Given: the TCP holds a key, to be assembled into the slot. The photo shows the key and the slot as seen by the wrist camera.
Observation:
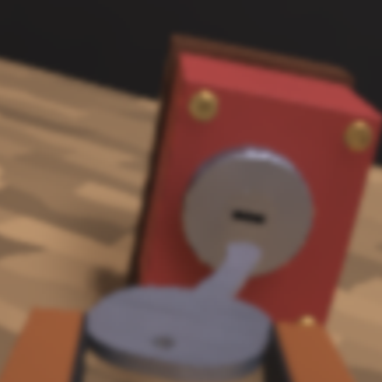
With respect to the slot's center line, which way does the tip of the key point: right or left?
right
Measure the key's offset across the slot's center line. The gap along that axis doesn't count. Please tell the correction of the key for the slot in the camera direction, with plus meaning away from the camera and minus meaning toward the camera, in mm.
+2 mm
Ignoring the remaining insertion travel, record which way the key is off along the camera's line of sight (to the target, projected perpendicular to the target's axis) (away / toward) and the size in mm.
Toward, 2 mm
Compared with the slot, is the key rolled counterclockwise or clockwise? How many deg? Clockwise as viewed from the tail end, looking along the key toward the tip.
Unclear from this view: somewhere between 6 degrees clockwise and 22 degrees counterclockwise. I'd look again from closer, or from another side.
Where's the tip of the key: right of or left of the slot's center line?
left
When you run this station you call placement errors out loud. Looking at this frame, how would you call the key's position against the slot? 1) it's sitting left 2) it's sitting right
1
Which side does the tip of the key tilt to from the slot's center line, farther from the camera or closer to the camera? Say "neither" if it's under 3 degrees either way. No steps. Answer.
farther
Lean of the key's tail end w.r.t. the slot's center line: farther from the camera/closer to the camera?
closer
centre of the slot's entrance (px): [248, 217]
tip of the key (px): [246, 247]
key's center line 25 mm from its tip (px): [215, 286]
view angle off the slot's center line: 21 degrees
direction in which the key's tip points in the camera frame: [0.33, -0.19, 0.93]
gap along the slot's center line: 22 mm
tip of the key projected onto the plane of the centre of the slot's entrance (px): [237, 211]
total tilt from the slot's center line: 19 degrees
